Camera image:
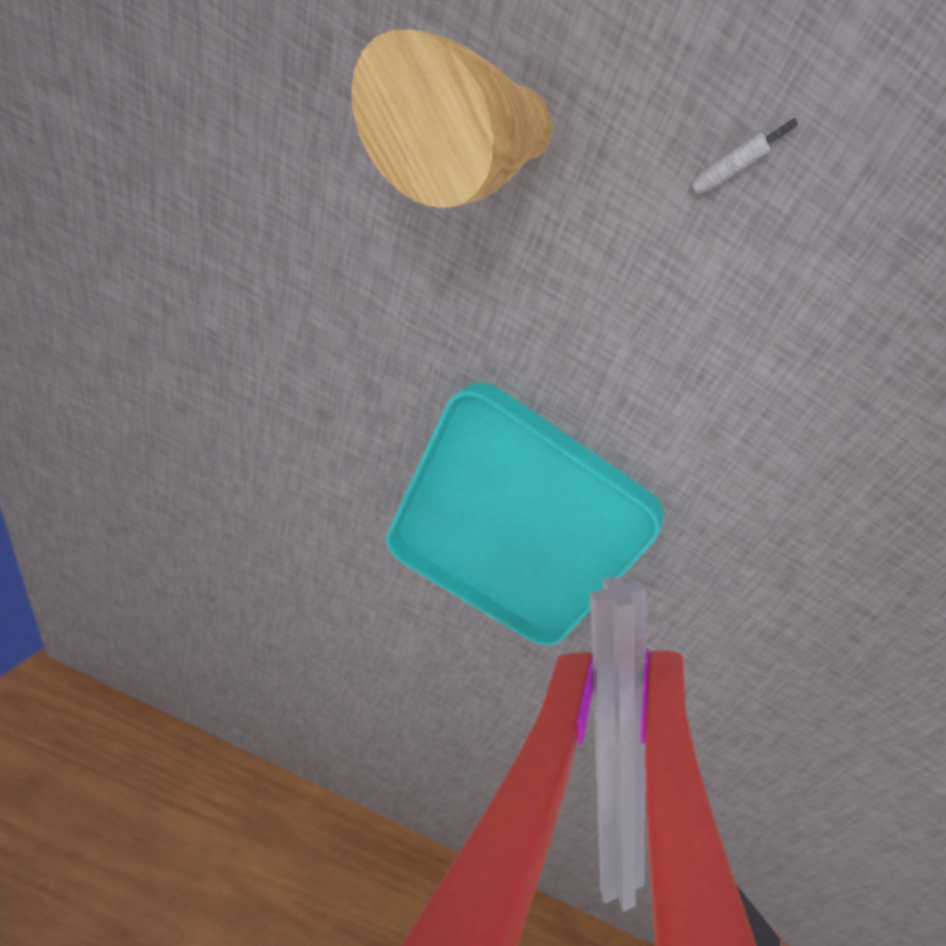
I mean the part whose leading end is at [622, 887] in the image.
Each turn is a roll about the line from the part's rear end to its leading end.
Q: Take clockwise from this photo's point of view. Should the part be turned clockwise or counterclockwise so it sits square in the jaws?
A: clockwise
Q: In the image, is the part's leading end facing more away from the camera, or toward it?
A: away
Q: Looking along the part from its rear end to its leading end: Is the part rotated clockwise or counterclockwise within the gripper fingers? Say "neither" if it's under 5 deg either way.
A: counterclockwise
